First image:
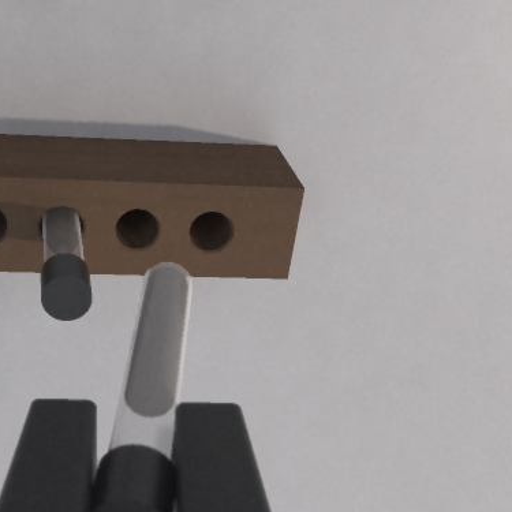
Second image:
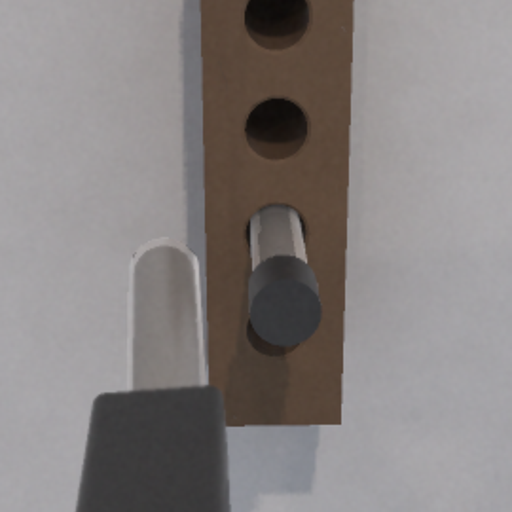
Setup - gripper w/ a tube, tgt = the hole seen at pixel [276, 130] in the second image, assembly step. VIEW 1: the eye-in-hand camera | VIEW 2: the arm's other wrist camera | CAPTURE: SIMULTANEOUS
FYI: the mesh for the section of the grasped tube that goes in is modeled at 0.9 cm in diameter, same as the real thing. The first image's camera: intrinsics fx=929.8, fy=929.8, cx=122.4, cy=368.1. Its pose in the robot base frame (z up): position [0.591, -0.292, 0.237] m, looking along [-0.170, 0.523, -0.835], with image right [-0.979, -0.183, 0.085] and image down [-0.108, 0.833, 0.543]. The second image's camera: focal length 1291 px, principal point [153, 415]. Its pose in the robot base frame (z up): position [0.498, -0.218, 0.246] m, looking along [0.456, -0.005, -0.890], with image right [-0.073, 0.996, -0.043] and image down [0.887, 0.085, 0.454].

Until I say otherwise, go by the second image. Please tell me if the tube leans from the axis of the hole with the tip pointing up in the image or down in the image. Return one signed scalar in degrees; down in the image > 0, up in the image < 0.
-11.4
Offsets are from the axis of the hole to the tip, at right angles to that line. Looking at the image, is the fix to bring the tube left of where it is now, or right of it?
The fix is to bring it right.
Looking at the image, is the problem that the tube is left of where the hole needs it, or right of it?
It's left of it.
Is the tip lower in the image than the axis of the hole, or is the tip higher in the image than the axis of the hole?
lower
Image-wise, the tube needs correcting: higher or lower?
Higher
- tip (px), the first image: [168, 281]
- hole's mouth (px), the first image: [136, 230]
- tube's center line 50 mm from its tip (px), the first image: [139, 459]
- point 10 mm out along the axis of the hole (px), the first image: [141, 247]
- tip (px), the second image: [163, 265]
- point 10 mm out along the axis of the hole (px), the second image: [278, 146]
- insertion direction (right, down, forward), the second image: [0.04, -0.45, 0.89]
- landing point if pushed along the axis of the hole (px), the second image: [176, 142]
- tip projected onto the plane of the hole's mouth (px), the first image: [136, 163]
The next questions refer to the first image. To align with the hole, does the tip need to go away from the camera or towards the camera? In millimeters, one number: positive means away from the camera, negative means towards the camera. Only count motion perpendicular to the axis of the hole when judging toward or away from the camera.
+16.5
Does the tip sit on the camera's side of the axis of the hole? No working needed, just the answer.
yes
